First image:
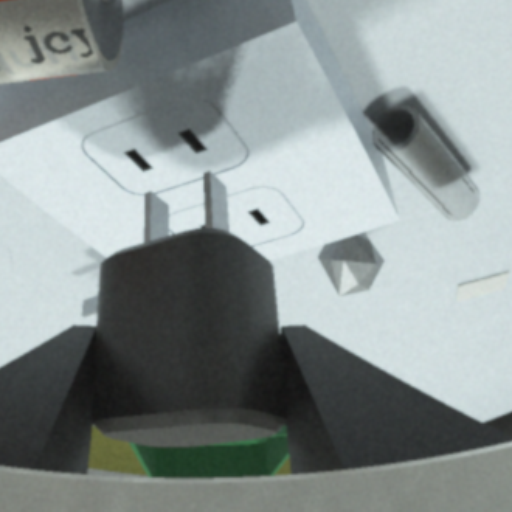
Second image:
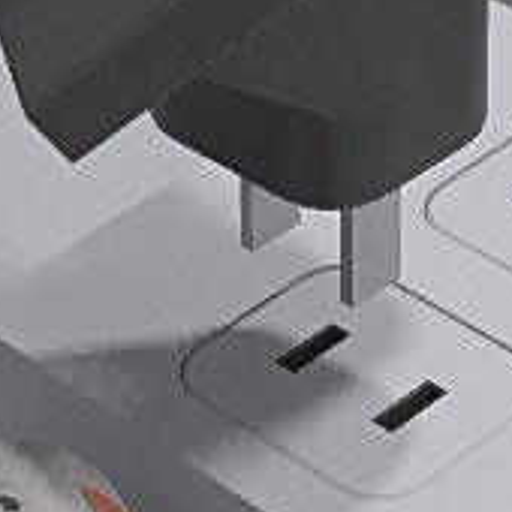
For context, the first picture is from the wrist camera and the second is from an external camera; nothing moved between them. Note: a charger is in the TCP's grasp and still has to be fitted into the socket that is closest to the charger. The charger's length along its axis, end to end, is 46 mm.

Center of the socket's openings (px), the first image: (165, 151)
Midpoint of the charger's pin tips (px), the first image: (185, 188)
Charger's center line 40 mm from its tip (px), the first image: (190, 399)
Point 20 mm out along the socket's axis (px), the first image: (163, 236)
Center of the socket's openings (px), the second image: (361, 376)
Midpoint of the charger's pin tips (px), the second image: (320, 265)
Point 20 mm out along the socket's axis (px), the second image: (347, 203)
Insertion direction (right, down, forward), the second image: [0.04, 0.86, 0.52]
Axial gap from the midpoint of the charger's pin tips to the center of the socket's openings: 11 mm
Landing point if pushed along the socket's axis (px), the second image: (328, 355)
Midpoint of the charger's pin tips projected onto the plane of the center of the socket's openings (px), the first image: (185, 144)
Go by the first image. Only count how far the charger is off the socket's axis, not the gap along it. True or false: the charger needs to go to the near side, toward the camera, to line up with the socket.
False
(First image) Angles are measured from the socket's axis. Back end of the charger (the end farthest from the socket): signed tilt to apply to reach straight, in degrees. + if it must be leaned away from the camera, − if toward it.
-3.5°
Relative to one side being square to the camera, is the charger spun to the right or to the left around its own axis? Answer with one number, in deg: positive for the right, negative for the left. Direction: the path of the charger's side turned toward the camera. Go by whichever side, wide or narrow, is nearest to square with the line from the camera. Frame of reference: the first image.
-30.7
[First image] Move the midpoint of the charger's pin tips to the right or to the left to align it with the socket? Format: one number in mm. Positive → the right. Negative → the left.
-4
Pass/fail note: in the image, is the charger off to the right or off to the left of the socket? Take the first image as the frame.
Off to the right
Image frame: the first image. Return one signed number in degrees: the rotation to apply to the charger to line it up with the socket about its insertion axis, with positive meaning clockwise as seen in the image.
2.1
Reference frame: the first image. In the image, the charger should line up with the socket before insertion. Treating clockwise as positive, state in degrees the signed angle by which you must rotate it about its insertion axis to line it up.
+2.1°
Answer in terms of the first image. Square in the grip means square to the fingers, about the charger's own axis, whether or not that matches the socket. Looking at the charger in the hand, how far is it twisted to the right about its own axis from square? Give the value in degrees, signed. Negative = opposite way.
-31.1
